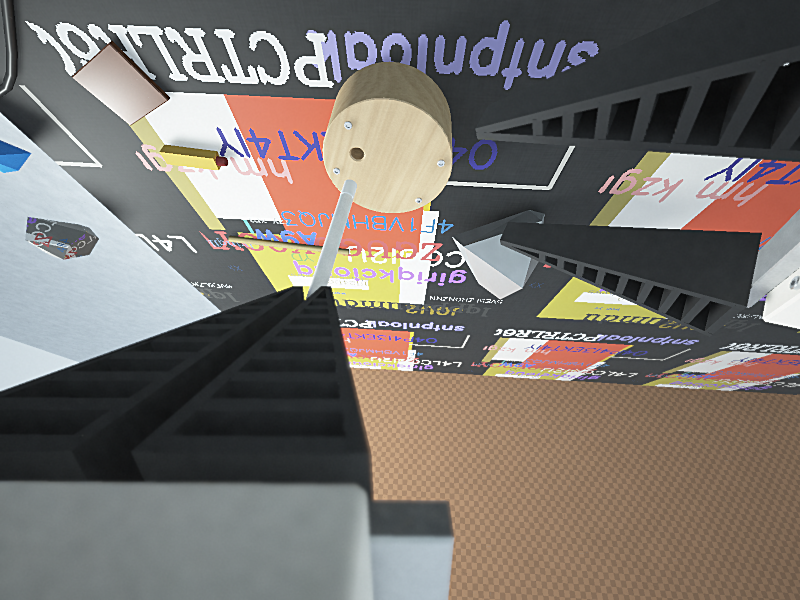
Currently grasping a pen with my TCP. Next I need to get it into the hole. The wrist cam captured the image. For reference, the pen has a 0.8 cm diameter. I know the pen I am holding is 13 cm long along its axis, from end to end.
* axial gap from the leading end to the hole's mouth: 25.6 mm
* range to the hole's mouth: 22.1 cm
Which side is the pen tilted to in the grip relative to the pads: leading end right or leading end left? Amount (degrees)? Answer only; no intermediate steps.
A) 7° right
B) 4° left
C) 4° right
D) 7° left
A
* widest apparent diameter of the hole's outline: 14 px
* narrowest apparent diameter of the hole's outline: 12 px
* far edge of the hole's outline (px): (356,160)
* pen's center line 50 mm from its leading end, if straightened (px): (338,247)
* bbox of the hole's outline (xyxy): [350, 148, 364, 160]
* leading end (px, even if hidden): (351,183)
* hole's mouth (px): (357,154)
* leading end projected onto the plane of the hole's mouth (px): (356,156)
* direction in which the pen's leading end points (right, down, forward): [0.14, -0.87, 0.48]
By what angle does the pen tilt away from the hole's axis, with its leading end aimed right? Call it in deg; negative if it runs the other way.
4
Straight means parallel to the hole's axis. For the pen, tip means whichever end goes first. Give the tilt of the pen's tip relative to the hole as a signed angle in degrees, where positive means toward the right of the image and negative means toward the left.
+4°
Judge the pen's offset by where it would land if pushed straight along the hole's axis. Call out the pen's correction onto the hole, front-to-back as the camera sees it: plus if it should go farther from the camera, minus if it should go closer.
-1.8 mm
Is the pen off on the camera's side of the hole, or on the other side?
the other side
